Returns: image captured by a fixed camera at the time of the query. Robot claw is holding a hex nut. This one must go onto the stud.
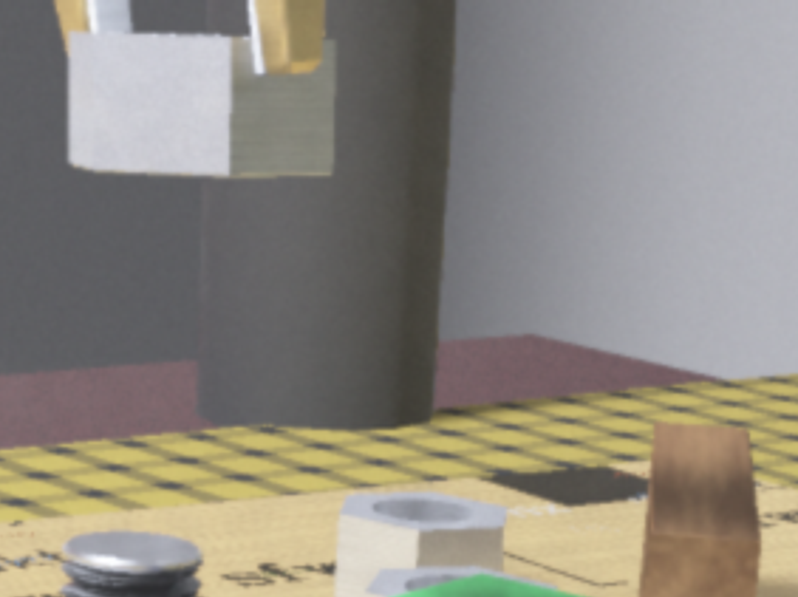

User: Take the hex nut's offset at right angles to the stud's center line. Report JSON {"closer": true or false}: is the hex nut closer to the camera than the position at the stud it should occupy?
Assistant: {"closer": false}
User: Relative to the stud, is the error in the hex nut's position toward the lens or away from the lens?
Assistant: Away from the lens
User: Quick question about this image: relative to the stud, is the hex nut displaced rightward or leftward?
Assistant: It's displaced rightward.
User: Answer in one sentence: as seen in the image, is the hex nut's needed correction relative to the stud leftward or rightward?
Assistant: Its needed correction is leftward.
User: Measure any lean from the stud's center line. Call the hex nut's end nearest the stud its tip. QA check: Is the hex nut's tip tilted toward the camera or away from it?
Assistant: The tip is tilted 4° toward the camera.
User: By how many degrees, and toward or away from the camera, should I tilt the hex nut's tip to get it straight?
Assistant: 4 degrees, away from the camera.
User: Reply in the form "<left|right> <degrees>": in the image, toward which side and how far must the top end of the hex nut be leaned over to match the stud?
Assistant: right 2
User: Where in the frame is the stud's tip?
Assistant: (132, 545)
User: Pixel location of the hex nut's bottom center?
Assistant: (199, 169)
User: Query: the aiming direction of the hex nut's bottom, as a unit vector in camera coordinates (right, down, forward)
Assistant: [-0.03, 0.95, 0.32]
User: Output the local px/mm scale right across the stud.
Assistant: 6.0
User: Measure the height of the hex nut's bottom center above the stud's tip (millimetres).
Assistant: 60.2 mm
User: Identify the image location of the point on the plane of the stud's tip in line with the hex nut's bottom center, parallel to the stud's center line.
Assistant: (186, 540)
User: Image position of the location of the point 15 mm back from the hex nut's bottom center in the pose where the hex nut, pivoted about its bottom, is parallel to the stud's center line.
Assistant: (203, 72)
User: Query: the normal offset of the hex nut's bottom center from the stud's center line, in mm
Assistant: 10.5 mm
